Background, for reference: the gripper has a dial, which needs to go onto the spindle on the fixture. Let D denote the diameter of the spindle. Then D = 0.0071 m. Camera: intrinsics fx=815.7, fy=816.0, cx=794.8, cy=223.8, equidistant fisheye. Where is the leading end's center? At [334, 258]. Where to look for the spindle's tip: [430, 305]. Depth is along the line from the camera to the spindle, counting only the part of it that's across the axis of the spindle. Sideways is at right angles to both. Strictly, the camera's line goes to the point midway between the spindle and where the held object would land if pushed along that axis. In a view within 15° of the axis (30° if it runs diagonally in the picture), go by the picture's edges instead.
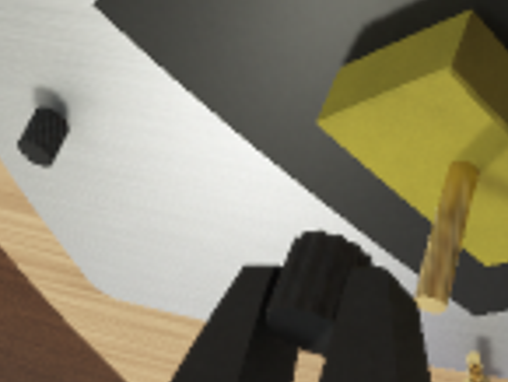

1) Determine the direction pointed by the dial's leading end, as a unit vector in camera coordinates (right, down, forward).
[-0.01, -0.79, 0.61]

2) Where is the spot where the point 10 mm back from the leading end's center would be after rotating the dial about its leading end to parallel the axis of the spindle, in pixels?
[318, 312]

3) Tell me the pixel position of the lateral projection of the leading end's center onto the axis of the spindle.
[420, 347]

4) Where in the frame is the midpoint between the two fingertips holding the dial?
[330, 279]

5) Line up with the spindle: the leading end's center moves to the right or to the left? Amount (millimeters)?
right, 19.4 mm

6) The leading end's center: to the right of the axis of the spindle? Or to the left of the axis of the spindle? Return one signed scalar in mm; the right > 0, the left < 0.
-19.4

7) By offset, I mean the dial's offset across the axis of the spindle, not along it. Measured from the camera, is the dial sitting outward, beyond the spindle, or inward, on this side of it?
Inward

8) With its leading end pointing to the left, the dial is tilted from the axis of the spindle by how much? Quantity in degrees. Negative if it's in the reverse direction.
-2

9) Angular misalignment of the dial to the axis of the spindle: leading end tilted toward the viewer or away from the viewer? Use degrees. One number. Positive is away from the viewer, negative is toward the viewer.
4

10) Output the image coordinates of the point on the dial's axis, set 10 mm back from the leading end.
[316, 310]

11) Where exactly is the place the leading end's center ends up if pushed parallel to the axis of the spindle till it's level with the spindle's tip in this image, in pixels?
[349, 210]
